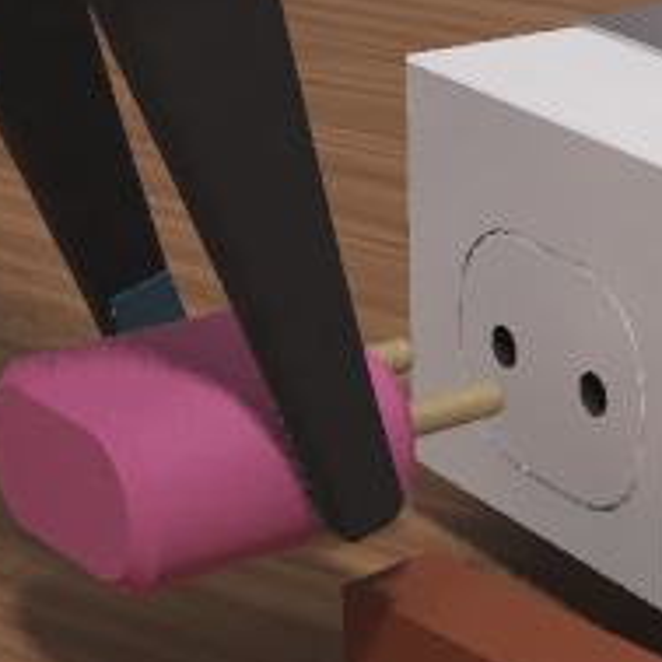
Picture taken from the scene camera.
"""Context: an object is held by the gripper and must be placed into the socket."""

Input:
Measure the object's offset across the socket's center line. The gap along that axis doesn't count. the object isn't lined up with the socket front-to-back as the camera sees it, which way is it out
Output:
back, away from the camera
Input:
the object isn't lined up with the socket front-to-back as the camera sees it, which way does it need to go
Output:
forward, toward the camera
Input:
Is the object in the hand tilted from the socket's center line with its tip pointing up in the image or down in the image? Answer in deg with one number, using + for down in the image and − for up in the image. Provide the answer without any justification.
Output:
-0.6
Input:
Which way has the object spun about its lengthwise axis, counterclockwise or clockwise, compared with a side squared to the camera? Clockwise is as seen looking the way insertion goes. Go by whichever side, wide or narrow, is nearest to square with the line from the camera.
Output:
clockwise
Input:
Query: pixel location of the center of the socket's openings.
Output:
(547, 370)
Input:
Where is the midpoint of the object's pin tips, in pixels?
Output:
(450, 374)
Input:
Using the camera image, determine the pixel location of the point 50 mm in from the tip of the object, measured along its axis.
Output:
(73, 476)
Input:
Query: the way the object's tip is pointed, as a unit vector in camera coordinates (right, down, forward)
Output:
[0.73, -0.20, 0.65]
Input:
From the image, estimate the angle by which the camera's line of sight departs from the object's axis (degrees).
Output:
58.4°
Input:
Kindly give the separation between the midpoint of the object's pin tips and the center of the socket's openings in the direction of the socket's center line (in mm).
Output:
10 mm
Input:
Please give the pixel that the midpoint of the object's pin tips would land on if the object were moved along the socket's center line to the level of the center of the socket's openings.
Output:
(519, 357)
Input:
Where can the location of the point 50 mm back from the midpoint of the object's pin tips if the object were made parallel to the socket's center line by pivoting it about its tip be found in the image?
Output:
(67, 473)
